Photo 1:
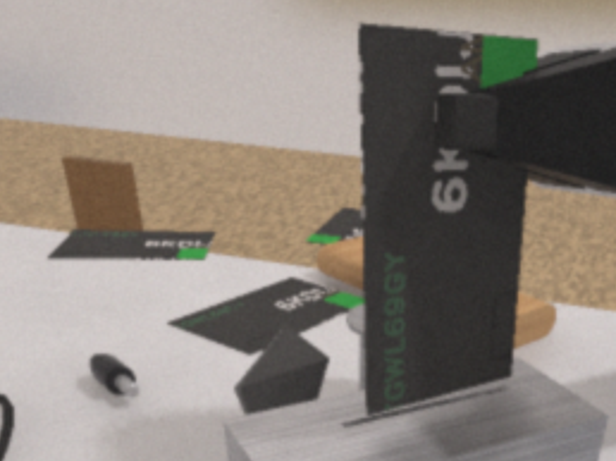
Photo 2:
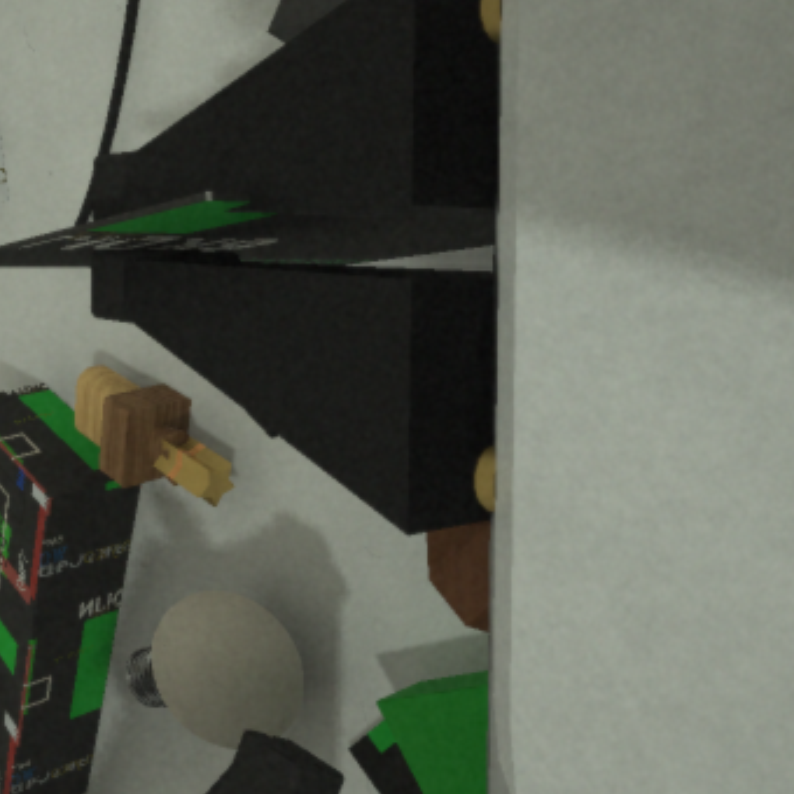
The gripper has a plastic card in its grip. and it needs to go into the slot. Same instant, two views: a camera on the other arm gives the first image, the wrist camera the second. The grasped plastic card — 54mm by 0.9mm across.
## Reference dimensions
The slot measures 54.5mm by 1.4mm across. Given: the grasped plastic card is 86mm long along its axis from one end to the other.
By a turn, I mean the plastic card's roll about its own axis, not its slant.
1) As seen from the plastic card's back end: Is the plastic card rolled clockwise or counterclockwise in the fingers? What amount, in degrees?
counterclockwise, 9°

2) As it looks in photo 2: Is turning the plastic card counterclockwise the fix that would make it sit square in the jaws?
no

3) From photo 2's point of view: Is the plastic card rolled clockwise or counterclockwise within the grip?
counterclockwise

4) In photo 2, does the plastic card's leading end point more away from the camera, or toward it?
away

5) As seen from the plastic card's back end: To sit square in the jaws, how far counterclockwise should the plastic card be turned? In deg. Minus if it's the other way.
-9
